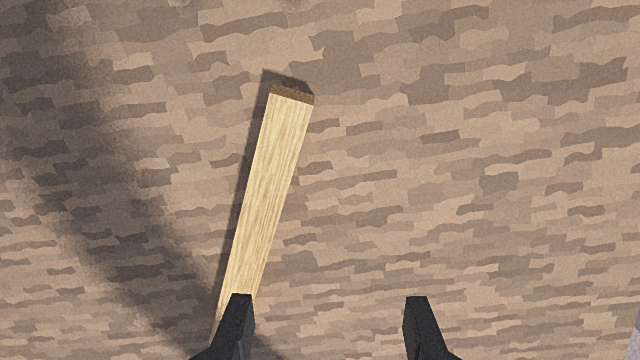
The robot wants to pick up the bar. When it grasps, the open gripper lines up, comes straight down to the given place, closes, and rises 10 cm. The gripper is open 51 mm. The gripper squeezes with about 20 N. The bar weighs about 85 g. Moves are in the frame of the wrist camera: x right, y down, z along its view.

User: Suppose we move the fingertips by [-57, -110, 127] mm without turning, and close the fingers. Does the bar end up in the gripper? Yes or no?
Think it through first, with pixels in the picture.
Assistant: Open fingertips: [198, 80] and [276, 80]
Their height above the table: 2 mm
Way in: a finger hits the bar at [273, 100].
Answer: No

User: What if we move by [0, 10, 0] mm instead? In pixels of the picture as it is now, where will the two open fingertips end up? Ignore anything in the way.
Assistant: [253, 339] and [403, 342]

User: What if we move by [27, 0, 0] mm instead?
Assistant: [331, 309] and [482, 312]

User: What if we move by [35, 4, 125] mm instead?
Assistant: [338, 254] and [417, 255]

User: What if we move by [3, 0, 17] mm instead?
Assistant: [267, 295] and [401, 297]

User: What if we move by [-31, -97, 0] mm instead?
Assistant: [162, 25] and [312, 25]

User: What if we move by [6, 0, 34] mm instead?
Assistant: [280, 283] and [400, 285]

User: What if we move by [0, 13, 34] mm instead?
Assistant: [266, 314] and [387, 316]
